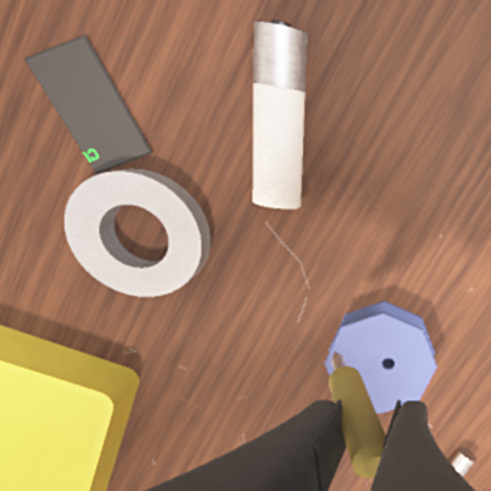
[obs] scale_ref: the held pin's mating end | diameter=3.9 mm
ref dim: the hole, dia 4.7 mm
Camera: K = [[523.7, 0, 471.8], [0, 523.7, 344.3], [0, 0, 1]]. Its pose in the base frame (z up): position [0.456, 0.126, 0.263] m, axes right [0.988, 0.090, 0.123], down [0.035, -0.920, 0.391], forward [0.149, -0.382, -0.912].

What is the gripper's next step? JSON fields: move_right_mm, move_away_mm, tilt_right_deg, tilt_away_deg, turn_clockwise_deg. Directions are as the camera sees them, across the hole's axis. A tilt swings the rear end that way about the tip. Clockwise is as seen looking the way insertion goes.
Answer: {"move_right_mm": 17.8, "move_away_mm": 9.4, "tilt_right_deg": -15, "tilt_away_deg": 1, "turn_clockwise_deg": 0}
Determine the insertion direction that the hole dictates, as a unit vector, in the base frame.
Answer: [0.00, 0.00, -1.00]
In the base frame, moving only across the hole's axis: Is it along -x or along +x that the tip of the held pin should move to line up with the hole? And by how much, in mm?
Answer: +x, 16.4 mm
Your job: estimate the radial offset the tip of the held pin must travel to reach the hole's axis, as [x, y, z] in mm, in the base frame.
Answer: [16.4, -11.6, 0.0]
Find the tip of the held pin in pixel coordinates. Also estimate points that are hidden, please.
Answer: (335, 351)
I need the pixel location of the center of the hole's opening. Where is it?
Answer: (388, 364)
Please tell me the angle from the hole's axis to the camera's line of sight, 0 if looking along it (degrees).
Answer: 25°
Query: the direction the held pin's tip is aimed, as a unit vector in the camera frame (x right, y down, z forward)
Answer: [-0.36, -0.41, 0.84]
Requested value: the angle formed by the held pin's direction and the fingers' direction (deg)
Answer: 23°
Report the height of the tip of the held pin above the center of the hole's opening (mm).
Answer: 17.0 mm
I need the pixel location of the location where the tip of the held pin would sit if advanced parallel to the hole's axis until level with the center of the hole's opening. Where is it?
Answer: (341, 331)
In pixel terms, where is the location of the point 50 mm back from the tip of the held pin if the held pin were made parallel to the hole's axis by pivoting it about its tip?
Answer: (309, 440)
